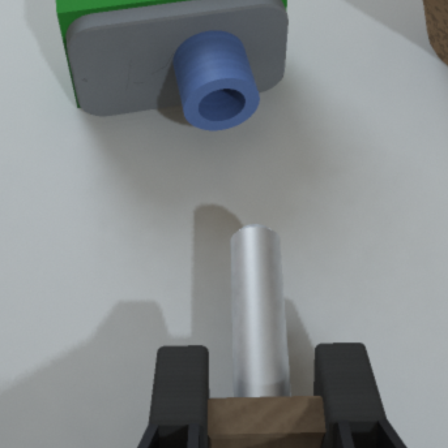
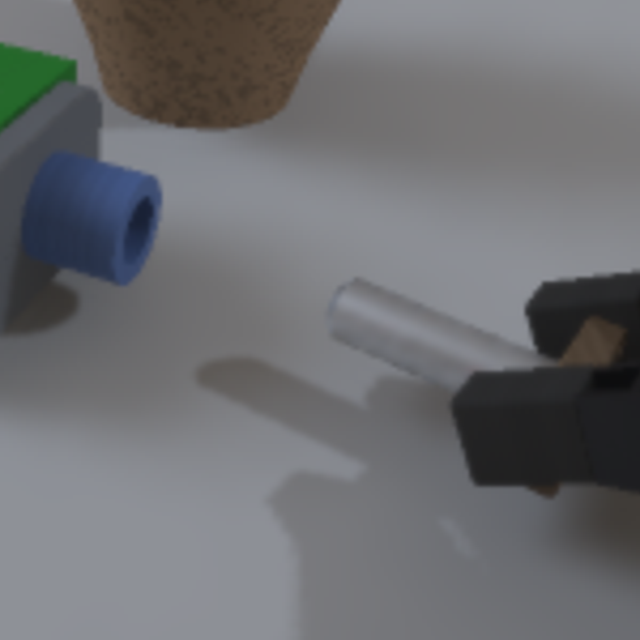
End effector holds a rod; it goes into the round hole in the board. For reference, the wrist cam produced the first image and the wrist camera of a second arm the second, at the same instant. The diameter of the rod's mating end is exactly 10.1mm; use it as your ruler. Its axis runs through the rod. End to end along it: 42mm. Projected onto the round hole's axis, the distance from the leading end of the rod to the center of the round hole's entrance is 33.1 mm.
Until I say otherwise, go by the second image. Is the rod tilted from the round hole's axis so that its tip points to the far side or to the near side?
far side
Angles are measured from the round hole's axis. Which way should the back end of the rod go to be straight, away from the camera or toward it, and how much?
Away from the camera, 9 degrees.
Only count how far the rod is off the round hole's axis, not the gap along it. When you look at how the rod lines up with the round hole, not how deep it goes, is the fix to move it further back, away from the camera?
No
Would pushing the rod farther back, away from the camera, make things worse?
Yes
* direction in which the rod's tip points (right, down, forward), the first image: [-0.02, -0.72, 0.69]
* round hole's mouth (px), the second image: (138, 230)
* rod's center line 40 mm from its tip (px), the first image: (264, 440)
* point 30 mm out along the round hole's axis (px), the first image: (250, 212)
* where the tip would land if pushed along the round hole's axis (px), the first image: (222, 113)
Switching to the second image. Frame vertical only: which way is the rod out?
Toward the bottom
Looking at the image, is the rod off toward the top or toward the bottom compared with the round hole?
It's off toward the bottom of the image.
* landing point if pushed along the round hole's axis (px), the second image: (137, 245)
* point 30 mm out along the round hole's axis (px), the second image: (319, 283)
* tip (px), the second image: (336, 304)
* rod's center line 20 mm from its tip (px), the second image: (454, 355)
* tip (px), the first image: (255, 232)
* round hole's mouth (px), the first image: (221, 105)
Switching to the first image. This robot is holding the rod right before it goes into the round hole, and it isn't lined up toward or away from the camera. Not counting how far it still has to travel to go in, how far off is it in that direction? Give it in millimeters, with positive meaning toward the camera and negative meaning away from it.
-2.8 mm
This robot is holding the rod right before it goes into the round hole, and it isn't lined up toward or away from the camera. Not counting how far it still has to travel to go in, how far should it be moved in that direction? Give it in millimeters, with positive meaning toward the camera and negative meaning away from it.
+2.8 mm
